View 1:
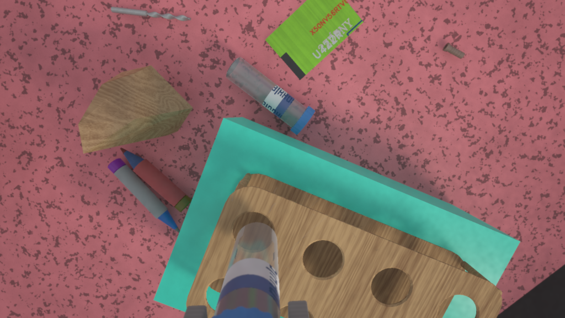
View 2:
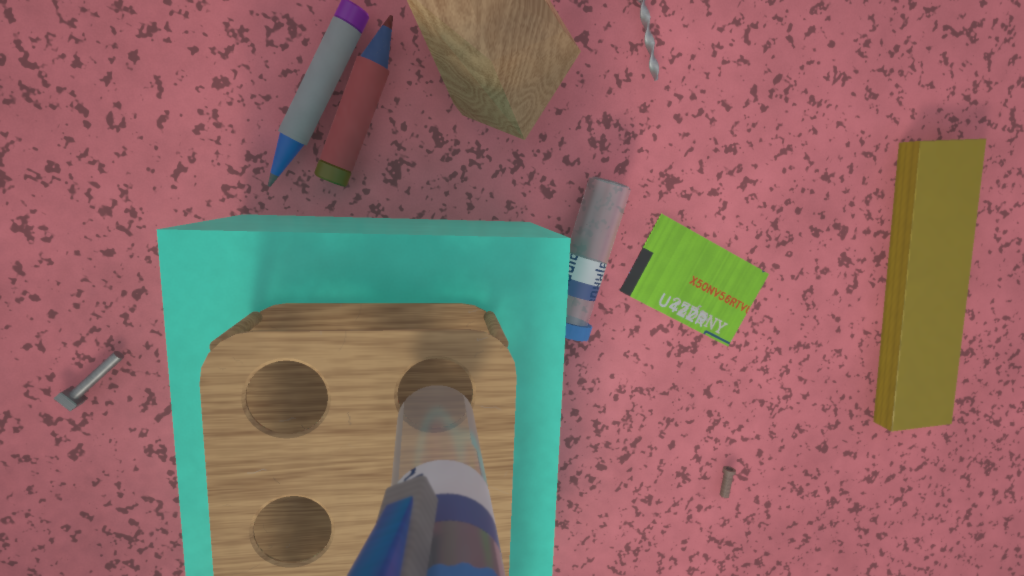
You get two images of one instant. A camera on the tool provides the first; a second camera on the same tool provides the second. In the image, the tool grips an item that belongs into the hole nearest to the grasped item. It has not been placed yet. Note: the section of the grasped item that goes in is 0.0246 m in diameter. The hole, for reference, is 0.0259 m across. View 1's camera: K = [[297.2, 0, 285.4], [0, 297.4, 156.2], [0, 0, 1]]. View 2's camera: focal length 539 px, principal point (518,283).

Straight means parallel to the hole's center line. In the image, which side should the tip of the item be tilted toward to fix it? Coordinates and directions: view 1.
Right

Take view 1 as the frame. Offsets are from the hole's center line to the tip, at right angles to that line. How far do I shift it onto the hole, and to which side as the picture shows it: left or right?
3.9 mm to the left

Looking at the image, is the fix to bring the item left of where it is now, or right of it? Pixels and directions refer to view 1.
The fix is to bring it left.
